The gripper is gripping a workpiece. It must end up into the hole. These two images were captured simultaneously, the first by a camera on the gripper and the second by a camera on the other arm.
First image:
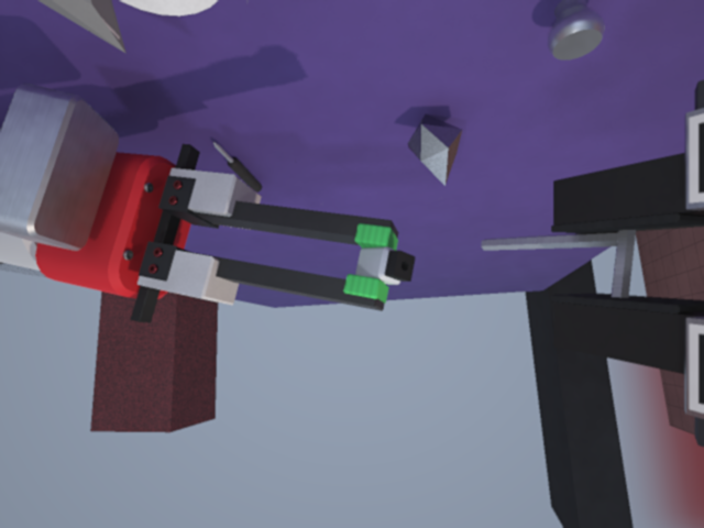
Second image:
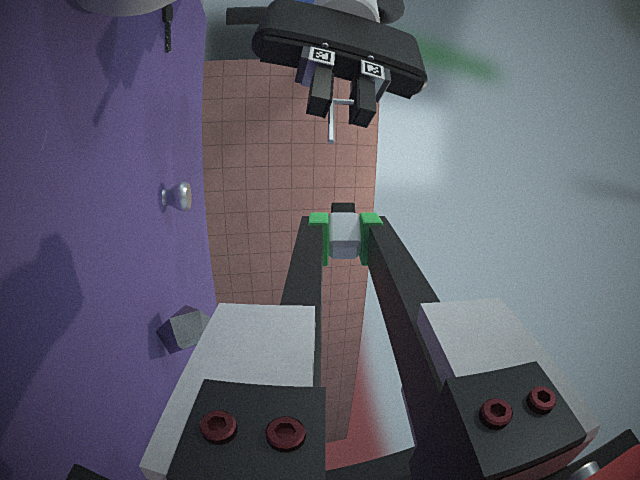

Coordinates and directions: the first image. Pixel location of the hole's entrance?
(404, 266)
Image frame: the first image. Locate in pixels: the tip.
(484, 244)
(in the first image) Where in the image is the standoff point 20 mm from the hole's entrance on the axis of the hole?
(444, 266)
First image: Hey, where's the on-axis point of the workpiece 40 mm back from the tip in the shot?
(622, 238)
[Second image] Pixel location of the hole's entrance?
(342, 209)
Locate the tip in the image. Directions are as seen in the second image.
(331, 141)
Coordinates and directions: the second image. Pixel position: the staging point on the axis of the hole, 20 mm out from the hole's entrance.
(341, 180)
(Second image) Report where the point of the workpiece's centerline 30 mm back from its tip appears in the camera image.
(331, 110)
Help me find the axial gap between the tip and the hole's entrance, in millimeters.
41.6 mm
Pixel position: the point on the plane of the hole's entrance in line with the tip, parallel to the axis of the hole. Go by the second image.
(332, 197)
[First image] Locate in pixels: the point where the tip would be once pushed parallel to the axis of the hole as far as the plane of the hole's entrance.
(392, 248)
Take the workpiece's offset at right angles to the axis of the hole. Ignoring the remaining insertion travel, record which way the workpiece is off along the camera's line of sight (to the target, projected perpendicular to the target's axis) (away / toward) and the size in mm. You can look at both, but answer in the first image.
Toward, 7.0 mm
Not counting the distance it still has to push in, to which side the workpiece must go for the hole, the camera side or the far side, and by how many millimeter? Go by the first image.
To the far side, 7.0 mm.
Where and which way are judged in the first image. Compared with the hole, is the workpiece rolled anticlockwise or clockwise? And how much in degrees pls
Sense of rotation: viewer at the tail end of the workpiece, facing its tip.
Can't tell exactly from this view: probably between 25 degrees clockwise and 14 degrees anticlockwise. I'd look again from closer, or from another side.
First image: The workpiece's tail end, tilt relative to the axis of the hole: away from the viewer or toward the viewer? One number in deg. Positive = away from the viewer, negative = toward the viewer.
-5
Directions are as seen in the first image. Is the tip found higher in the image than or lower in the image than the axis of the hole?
higher
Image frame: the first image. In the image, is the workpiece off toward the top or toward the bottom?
Top
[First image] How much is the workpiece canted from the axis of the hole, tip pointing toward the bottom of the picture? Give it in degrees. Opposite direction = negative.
0
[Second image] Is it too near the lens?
Yes
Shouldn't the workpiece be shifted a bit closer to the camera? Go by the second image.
No
